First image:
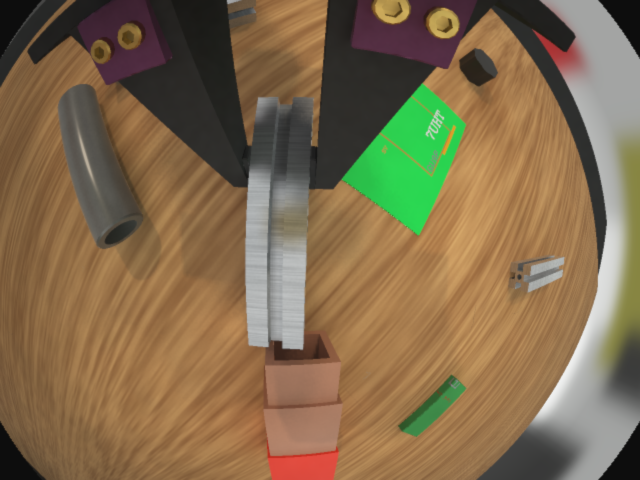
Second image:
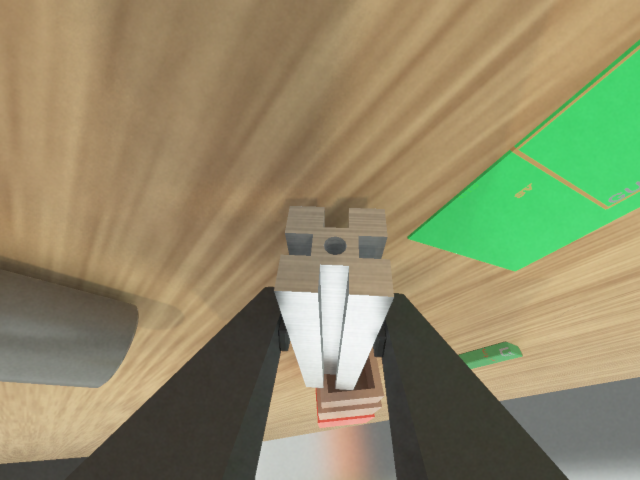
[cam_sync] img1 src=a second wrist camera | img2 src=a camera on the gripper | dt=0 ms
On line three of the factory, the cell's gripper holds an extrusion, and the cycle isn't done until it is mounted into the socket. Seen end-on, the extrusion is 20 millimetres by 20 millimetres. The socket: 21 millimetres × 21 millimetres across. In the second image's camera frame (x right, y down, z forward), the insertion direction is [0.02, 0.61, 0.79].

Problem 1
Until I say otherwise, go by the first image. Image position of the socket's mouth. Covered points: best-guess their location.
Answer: (299, 346)
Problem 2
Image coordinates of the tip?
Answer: (278, 335)
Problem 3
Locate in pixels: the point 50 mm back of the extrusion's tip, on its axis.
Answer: (280, 208)
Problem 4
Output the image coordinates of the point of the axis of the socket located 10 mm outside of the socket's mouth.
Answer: (299, 324)
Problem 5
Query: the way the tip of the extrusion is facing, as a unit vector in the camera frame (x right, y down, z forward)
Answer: [-0.04, 1.00, 0.07]
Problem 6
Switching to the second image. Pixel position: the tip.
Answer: (330, 363)
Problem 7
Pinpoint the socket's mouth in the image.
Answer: (348, 365)
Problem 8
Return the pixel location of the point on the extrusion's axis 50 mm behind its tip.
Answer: (332, 322)
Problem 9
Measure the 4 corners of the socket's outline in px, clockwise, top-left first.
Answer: (323, 344), (366, 340), (375, 388), (328, 393)
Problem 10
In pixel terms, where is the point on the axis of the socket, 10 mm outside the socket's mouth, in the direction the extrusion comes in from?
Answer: (349, 359)
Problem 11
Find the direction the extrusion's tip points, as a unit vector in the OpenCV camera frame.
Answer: [0.02, 0.61, 0.79]
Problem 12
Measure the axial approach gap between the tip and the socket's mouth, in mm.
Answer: 5.1 mm
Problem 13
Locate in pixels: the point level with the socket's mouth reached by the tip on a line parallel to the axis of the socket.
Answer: (330, 366)
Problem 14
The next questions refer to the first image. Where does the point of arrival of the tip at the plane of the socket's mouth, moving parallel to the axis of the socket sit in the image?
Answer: (279, 346)
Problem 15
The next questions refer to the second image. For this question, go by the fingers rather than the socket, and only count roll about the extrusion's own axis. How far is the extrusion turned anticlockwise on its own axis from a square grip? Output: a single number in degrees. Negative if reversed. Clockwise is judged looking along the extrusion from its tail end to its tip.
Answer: 0
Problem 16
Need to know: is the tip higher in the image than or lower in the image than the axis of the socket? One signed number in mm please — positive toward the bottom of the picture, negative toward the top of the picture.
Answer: 0.4
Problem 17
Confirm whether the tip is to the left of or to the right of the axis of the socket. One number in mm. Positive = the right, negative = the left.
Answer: -8.3
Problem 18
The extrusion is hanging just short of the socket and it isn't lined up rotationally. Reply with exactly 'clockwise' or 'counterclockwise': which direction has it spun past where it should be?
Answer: clockwise
